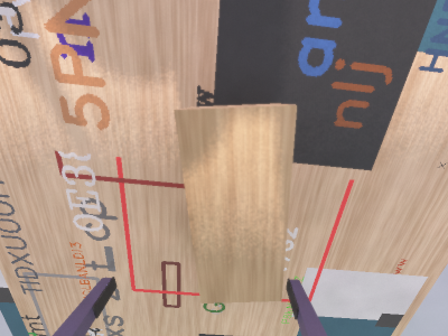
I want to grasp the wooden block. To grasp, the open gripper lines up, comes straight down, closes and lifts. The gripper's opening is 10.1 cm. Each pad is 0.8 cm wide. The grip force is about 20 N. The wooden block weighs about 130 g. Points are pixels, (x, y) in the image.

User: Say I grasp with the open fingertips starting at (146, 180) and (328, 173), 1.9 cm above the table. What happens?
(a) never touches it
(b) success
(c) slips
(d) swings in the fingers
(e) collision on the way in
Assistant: b
